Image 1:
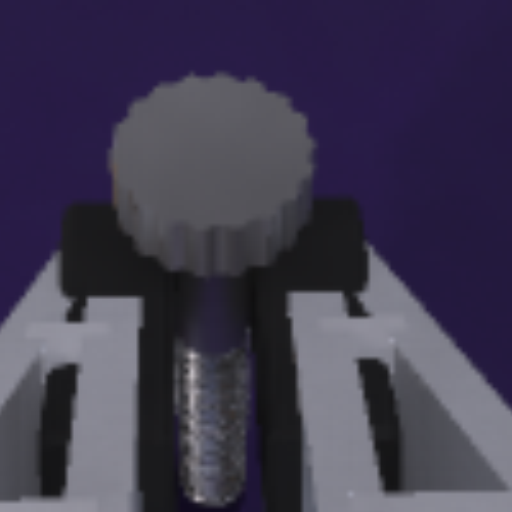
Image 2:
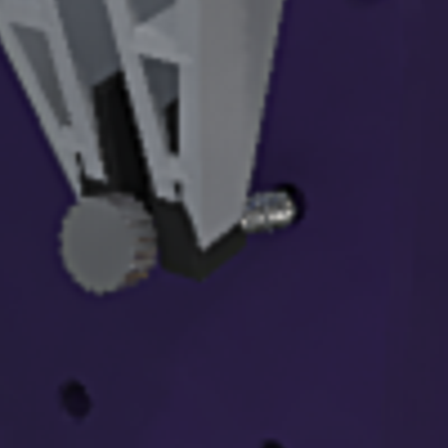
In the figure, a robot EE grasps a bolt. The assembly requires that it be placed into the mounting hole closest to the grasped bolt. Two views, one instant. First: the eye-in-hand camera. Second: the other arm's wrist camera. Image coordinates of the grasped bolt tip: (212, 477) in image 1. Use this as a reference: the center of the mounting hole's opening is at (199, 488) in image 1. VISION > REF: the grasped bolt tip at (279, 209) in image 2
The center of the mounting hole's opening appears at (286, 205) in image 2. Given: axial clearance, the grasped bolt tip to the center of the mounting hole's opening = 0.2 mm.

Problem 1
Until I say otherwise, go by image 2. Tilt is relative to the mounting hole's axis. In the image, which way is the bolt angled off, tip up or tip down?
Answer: Tip down
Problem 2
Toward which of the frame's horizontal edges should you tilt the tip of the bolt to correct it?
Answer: Toward the top edge
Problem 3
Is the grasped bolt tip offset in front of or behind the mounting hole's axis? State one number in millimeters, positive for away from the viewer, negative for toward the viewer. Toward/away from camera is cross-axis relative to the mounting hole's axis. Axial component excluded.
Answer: 1.2
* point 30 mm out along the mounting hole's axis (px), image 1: (194, 227)
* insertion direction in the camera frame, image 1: [0.03, 0.69, 0.72]
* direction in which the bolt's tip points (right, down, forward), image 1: [0.02, 0.67, 0.75]
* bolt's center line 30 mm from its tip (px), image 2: (137, 237)
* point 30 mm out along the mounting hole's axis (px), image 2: (145, 242)
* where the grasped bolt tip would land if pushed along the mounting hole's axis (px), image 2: (280, 209)
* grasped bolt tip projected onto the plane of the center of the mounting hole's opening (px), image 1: (212, 479)
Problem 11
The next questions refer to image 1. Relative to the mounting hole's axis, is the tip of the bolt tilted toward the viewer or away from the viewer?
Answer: away
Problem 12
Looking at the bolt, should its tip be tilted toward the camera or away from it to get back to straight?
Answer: toward
